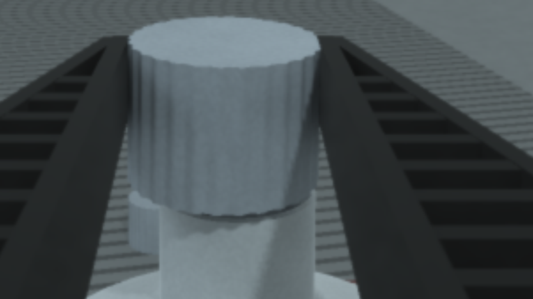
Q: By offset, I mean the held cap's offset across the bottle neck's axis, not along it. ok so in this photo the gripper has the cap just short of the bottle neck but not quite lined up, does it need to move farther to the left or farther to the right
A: farther to the right
